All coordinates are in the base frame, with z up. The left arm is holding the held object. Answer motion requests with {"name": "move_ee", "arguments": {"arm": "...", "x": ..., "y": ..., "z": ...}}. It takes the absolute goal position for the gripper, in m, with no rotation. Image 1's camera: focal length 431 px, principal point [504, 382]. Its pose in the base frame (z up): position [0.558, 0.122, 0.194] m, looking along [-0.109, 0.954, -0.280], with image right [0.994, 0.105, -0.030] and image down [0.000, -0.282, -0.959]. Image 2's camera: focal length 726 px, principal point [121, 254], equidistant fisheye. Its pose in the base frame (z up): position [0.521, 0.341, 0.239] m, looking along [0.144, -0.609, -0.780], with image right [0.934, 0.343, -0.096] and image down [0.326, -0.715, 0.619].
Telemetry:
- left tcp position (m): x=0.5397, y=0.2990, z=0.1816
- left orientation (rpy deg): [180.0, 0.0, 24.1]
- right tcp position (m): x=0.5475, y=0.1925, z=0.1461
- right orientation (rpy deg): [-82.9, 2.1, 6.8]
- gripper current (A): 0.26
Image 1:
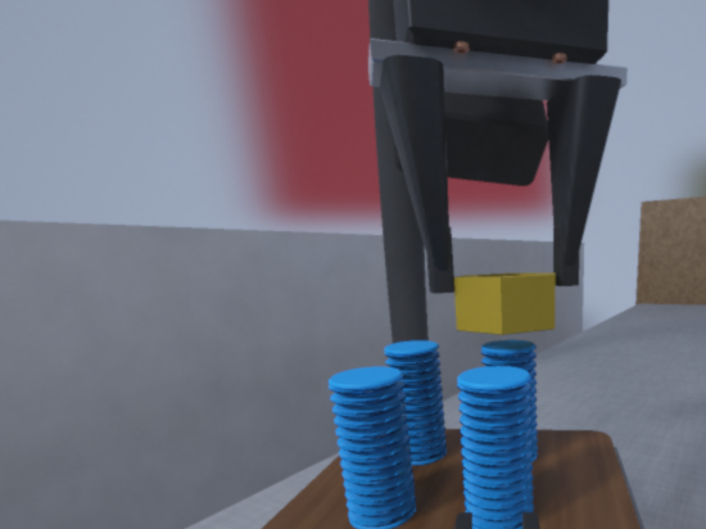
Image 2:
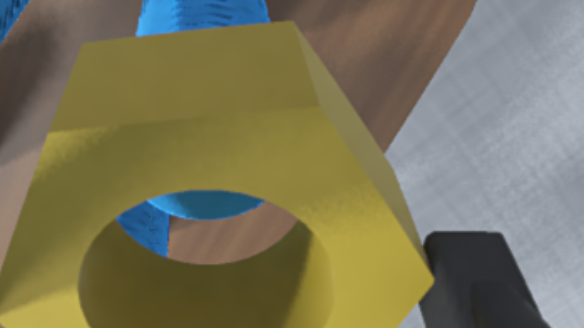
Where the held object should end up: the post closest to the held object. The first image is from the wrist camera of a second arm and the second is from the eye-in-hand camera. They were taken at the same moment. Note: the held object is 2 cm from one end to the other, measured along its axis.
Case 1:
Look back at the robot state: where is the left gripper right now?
x=0.5397, y=0.2990, z=0.1816
